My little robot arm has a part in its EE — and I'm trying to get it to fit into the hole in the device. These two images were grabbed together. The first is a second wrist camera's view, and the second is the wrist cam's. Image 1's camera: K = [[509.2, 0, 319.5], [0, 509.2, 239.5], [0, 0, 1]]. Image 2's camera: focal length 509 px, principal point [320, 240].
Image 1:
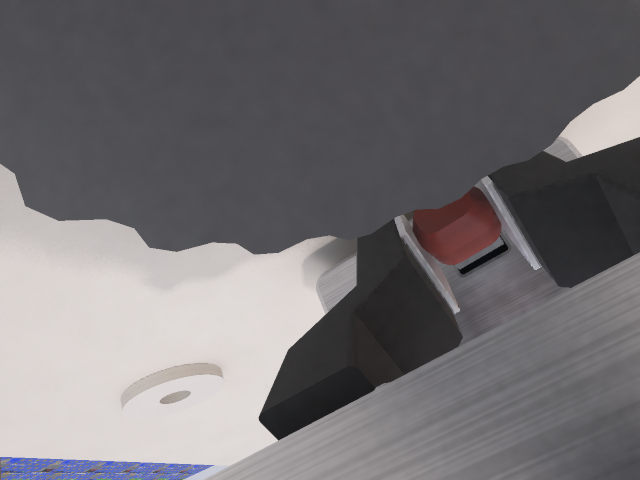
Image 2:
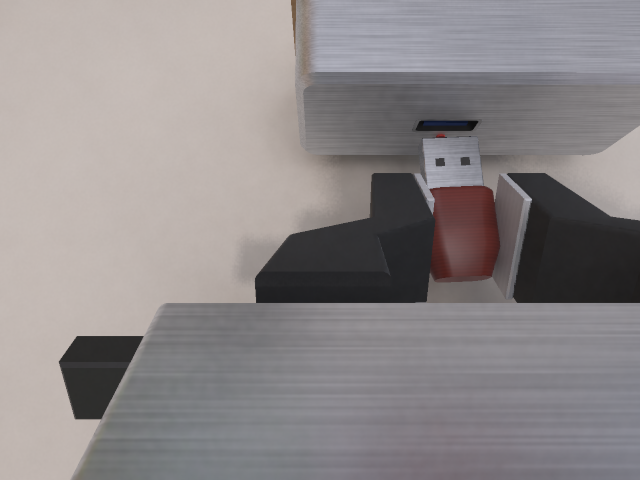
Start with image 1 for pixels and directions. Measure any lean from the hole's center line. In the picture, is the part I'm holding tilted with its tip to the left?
No
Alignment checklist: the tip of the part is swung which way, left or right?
right
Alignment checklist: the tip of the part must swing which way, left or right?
left
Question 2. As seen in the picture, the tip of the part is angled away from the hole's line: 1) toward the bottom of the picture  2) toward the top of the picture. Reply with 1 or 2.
2
